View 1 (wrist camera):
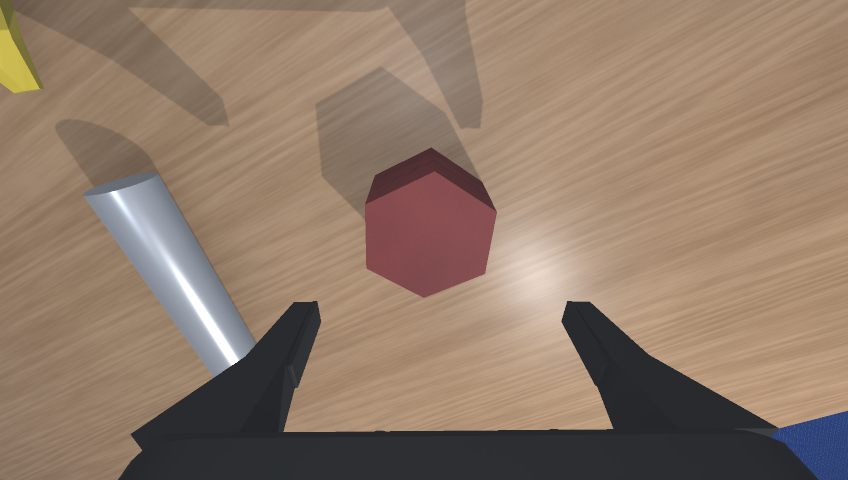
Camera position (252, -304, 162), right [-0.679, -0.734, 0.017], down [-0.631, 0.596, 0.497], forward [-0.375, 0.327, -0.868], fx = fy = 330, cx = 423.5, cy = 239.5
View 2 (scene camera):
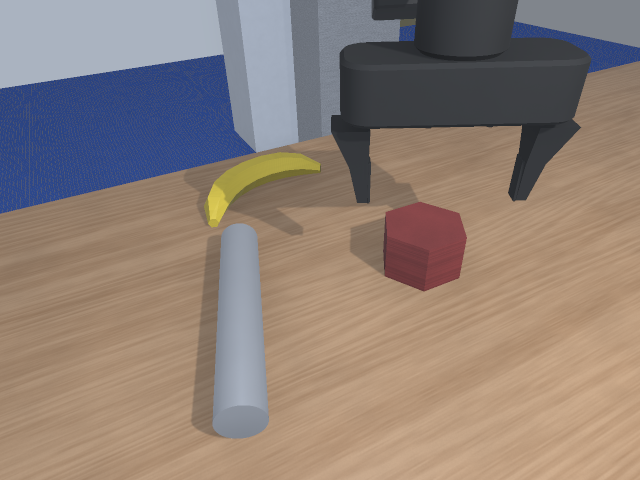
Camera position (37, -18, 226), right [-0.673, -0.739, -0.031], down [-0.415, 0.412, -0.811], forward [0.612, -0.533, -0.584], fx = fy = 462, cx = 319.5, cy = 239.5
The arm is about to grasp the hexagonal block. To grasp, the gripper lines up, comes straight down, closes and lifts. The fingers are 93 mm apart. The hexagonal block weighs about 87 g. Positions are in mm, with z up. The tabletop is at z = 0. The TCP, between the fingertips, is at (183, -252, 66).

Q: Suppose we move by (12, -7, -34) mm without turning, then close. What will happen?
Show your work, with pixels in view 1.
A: Open fingertips: (328, 235) and (535, 236)
Their height above the table: 32 mm
Way in: clear.
The fingers overlap it by 5 mm from their tips.
Width at the pads: 55 mm
Once gripped, the pads press on it head-on.
Weight: about 87 g
Center of mass: (427, 222), 1 mm horizontally from the middle of where it's gripped
The pads can hold that.
Answer: It's held firmly, and lifts cleanly.
